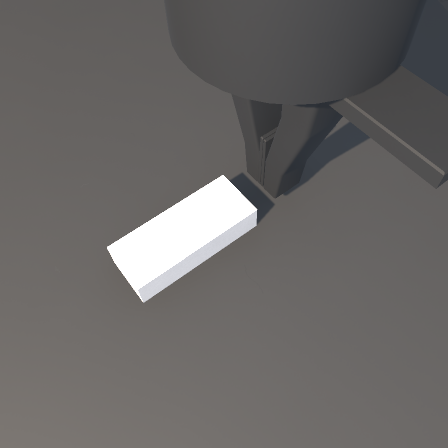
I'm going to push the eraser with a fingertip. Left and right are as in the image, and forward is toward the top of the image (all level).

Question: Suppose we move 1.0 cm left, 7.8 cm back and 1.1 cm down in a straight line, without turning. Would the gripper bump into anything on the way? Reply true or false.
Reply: true
